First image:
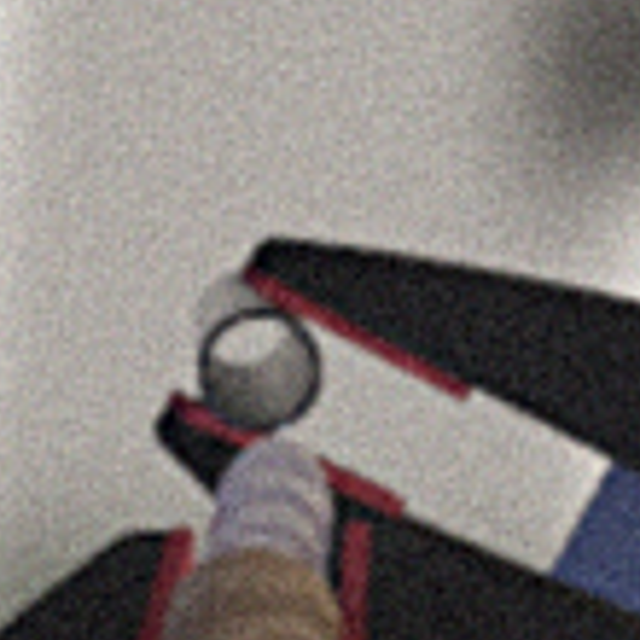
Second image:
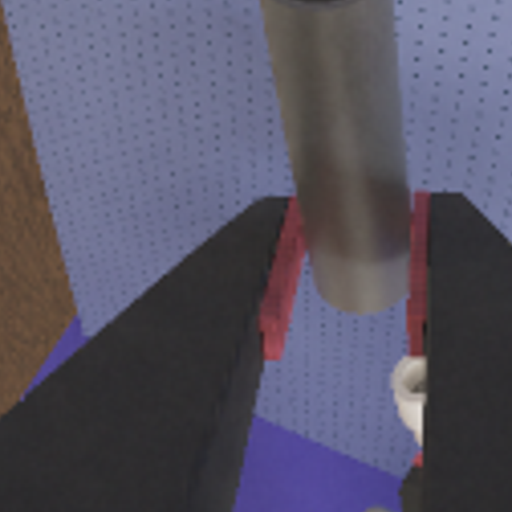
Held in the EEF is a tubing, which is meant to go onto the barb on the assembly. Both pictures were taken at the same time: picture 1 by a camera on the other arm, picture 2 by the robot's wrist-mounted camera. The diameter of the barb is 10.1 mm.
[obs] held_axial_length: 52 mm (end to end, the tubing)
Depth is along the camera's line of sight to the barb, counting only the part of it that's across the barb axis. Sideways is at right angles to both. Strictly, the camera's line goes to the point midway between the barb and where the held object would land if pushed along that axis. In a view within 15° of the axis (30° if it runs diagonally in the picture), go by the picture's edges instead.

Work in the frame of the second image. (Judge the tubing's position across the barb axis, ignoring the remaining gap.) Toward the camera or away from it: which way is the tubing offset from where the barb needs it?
Away
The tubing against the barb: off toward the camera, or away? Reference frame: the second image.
away
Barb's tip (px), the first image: (278, 478)
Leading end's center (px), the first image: (260, 372)
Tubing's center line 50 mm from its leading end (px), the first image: (242, 323)
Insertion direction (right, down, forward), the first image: [0.00, 0.22, -0.97]
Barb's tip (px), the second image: (420, 376)
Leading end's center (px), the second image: (364, 270)
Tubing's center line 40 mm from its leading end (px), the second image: (333, 48)
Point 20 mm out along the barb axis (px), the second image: (376, 300)
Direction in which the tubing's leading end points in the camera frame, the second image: [0.03, 0.72, 0.70]
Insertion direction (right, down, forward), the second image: [0.25, 0.69, 0.68]
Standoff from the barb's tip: 20.4 mm
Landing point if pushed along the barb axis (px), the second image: (409, 350)
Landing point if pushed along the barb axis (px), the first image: (244, 442)
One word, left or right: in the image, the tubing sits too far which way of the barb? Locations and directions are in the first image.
left
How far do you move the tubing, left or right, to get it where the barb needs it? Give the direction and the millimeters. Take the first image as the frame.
3.5 mm right
